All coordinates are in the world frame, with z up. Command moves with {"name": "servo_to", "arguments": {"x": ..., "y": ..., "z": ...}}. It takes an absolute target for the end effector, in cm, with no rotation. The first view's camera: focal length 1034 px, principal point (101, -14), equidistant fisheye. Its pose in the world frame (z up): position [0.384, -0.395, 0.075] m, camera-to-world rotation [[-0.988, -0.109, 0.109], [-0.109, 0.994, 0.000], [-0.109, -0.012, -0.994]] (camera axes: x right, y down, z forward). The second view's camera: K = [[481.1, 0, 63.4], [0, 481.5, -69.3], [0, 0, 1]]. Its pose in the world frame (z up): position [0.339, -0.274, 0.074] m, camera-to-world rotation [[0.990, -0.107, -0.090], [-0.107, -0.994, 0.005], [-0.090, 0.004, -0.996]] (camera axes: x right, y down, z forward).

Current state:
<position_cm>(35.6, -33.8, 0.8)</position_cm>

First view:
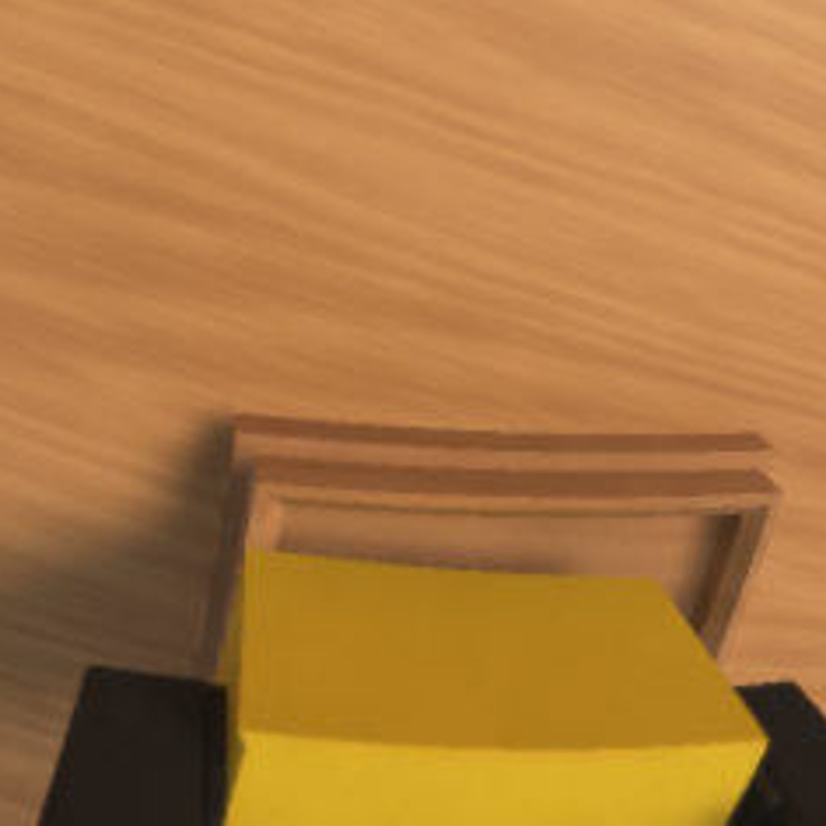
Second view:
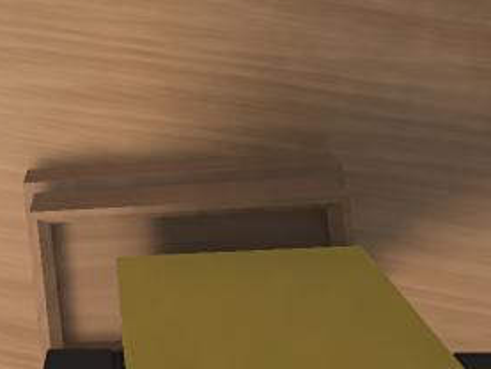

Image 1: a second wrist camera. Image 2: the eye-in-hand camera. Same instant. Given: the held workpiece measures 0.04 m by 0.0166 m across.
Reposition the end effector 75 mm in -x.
{"name": "servo_to", "arguments": {"x": 28.1, "y": -33.8, "z": 0.8}}
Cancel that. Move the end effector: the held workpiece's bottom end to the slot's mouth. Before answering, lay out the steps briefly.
Now at (35.6, -33.8, 0.8)
Move by (-0.7, 0.0, -0.1)
x: 35.6 - 0.7 = 34.9
y: -33.8 + 0.0 = -33.8
z: 0.8 - 0.1 = 0.7
=> {"name": "servo_to", "arguments": {"x": 34.9, "y": -33.8, "z": 0.7}}
